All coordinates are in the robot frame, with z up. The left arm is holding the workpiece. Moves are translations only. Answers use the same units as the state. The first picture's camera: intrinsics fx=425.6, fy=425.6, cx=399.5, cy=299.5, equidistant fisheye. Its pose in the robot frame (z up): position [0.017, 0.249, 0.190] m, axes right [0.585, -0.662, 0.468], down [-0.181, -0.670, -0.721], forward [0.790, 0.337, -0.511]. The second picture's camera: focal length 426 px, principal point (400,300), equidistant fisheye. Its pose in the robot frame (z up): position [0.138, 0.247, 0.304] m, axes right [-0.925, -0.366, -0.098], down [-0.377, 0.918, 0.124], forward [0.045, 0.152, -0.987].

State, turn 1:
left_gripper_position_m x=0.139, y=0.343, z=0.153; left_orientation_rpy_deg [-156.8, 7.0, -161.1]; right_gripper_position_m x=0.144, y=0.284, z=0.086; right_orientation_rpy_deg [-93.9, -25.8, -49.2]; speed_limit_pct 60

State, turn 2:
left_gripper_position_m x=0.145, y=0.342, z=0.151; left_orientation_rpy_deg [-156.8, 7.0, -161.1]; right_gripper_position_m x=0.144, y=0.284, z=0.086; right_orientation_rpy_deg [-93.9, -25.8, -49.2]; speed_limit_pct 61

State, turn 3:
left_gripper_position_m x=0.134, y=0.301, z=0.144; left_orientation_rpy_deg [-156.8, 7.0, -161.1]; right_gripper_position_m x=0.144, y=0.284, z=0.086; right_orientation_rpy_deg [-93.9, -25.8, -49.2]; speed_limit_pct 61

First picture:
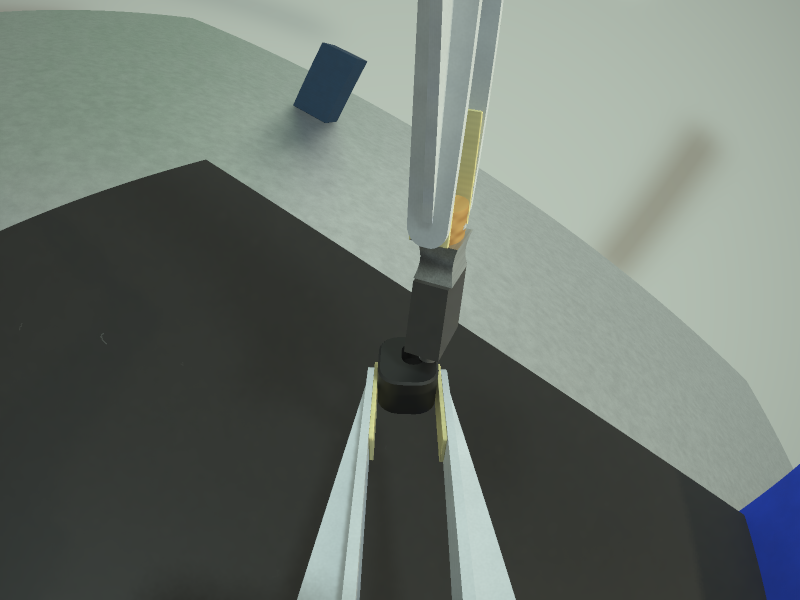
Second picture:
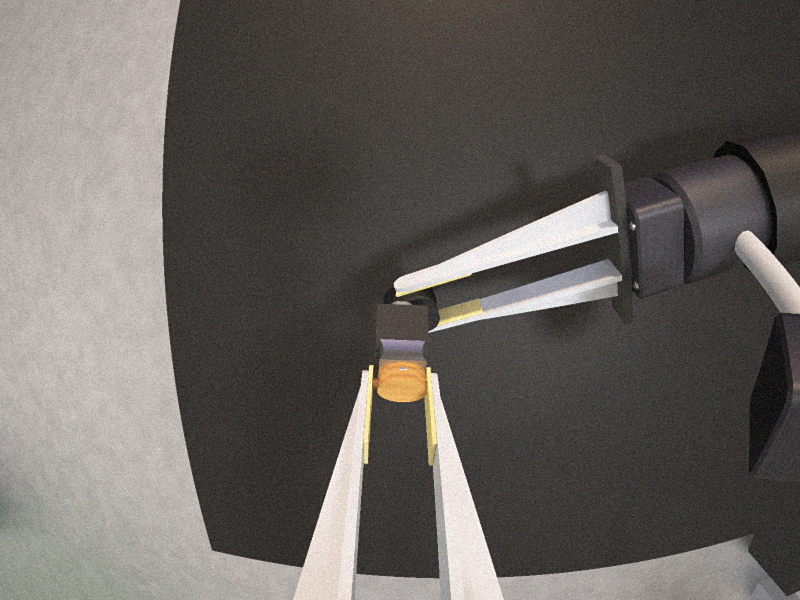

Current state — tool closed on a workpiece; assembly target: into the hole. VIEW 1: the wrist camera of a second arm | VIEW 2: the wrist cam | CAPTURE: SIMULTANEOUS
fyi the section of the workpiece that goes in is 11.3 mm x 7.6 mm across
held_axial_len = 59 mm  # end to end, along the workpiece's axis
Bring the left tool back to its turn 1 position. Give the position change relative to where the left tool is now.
x=0.005, y=0.042, z=0.009
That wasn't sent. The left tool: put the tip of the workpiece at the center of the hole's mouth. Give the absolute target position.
x=0.130, y=0.305, z=0.141
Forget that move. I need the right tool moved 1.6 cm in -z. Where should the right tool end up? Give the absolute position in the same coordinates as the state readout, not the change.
x=0.144, y=0.284, z=0.070
